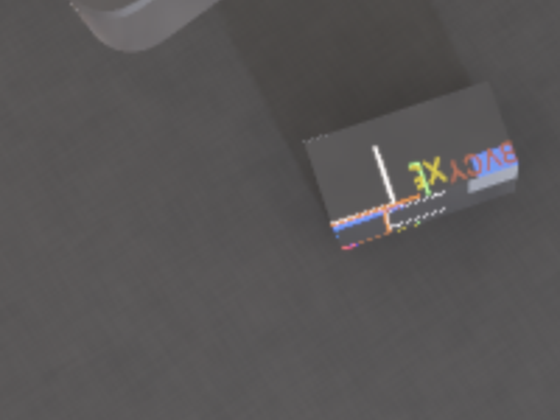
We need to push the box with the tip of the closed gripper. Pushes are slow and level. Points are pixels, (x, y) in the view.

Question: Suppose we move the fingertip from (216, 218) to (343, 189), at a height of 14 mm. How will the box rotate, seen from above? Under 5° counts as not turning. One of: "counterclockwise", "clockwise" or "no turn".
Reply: no turn
